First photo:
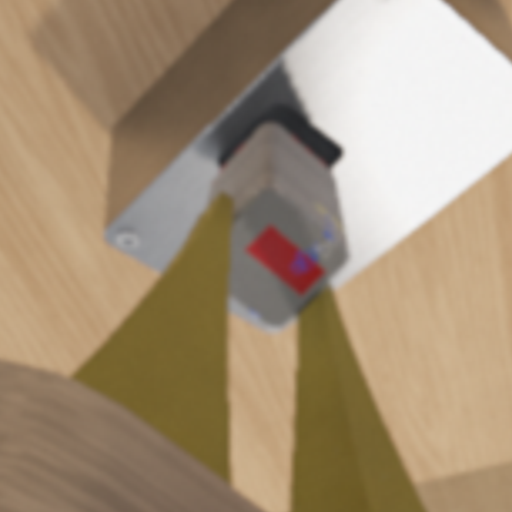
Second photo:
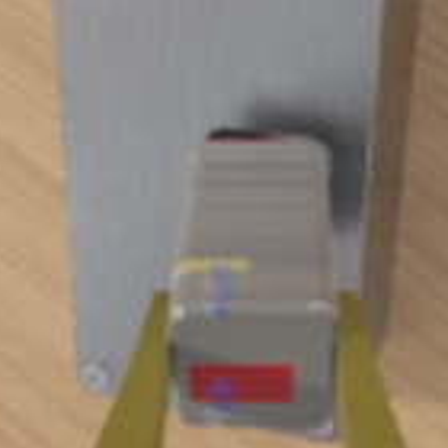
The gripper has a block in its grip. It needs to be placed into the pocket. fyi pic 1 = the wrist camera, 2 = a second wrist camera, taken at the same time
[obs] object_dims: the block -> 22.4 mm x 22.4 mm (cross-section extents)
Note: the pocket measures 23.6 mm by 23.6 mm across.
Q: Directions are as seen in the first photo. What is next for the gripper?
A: Tilt the block's rear end 2 degrees right and 21 degrees to the far side, pivoting on its tip. Move the block 2.7 mm right and 1.3 mm to the near side. Then push it straight in.
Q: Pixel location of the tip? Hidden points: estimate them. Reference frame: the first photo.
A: (273, 183)
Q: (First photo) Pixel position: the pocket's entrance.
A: (282, 157)
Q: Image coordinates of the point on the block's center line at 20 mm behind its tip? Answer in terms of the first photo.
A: (273, 214)
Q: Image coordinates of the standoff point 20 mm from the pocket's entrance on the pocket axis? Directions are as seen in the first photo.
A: (290, 213)
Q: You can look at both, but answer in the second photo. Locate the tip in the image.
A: (257, 194)
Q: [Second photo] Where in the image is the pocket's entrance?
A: (265, 195)
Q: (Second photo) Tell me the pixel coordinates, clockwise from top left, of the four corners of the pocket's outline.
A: (205, 124), (332, 140), (324, 265), (204, 245)
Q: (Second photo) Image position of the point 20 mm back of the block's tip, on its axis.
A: (256, 263)
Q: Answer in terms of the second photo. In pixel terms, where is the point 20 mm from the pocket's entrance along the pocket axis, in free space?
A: (228, 236)
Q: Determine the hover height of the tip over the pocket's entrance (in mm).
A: 7.4
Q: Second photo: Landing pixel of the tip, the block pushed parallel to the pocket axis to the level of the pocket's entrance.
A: (270, 181)
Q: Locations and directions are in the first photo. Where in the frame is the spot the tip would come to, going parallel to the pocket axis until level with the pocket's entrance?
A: (271, 163)
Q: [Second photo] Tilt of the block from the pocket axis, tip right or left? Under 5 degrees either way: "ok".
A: Left
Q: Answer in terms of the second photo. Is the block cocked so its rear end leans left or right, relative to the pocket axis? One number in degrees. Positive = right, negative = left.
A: 17
